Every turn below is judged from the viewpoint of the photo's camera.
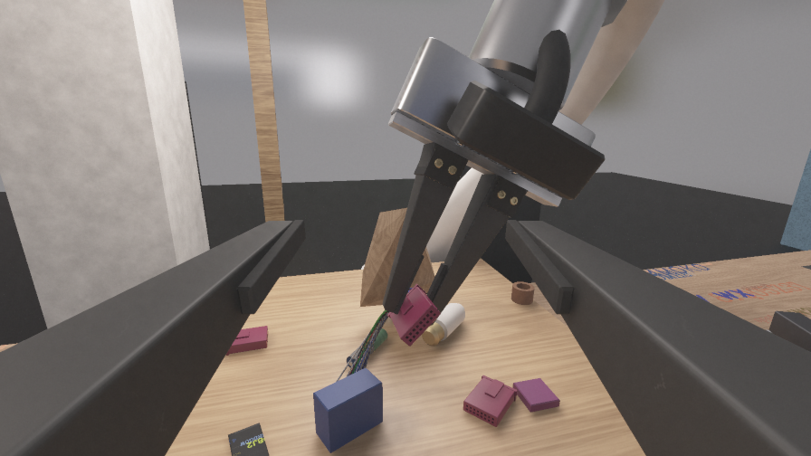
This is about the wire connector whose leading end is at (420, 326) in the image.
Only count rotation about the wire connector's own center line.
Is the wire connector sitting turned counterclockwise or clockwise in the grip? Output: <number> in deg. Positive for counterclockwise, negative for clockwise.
-20
